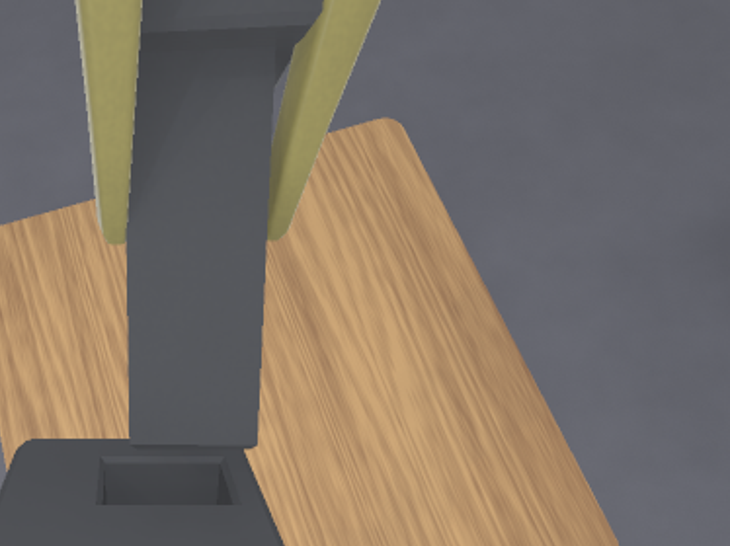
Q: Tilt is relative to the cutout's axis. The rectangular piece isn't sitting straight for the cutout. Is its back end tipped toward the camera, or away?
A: Away
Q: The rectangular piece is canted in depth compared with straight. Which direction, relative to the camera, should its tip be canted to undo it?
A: Away from the camera
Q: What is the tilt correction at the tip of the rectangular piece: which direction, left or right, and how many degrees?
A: Left, 2.0°
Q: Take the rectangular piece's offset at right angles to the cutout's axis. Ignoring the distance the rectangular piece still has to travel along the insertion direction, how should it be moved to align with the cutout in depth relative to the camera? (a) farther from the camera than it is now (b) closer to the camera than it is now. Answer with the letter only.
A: a
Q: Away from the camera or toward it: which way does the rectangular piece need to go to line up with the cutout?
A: away
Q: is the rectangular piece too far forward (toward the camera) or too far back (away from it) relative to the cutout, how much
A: too far forward, 1.7 mm
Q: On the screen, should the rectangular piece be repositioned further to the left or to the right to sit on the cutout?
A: It should be repositioned further to the left.
